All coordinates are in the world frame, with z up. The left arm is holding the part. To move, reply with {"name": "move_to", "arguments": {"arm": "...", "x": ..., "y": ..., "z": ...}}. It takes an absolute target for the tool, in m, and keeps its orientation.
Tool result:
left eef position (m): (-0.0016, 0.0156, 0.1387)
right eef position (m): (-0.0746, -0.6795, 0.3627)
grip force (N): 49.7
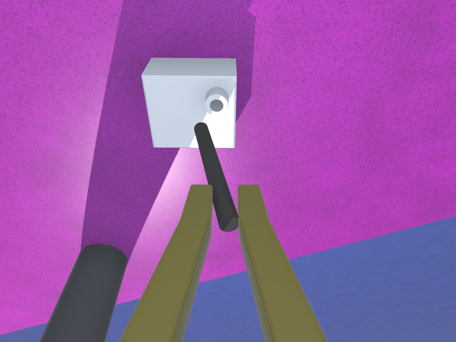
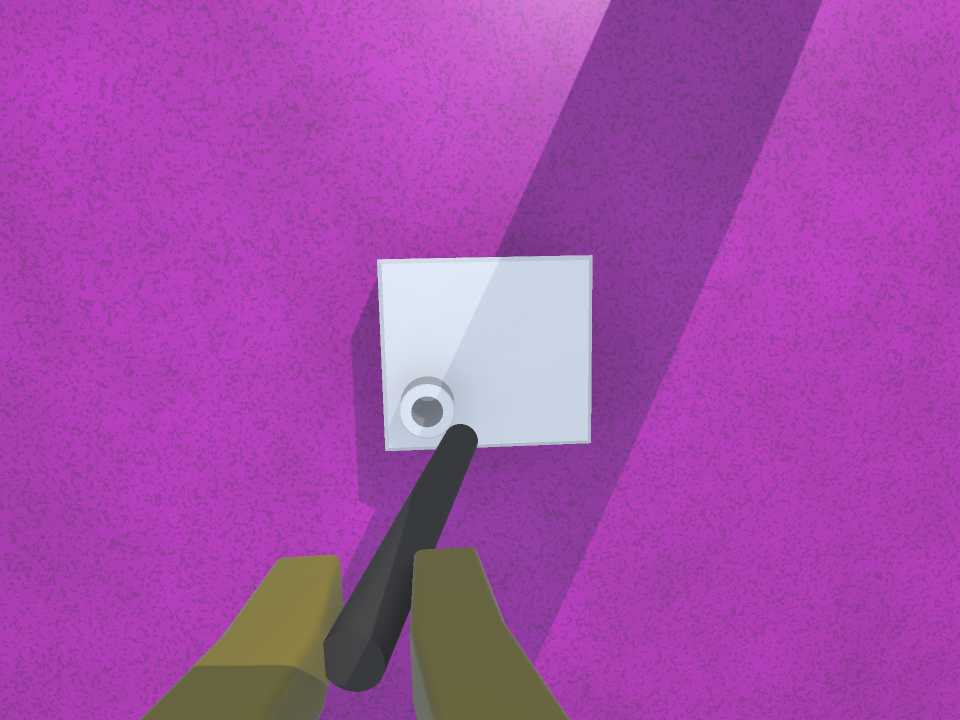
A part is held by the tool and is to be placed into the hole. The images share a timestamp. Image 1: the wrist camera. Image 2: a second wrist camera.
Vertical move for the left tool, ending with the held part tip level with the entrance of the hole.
{"name": "move_to", "arguments": {"arm": "left", "x": -0.0016, "y": 0.0156, "z": 0.1091}}

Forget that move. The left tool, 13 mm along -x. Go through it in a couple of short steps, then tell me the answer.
Now at (-0.0016, 0.0156, 0.1387)
Move by (-0.0130, 0.0000, 0.0000)
x: -0.0016 - 0.0130 = -0.0146
y: 0.0156 + 0.0000 = 0.0156
z: 0.1387 + 0.0000 = 0.1387
Final answer: {"name": "move_to", "arguments": {"arm": "left", "x": -0.0146, "y": 0.0156, "z": 0.1387}}
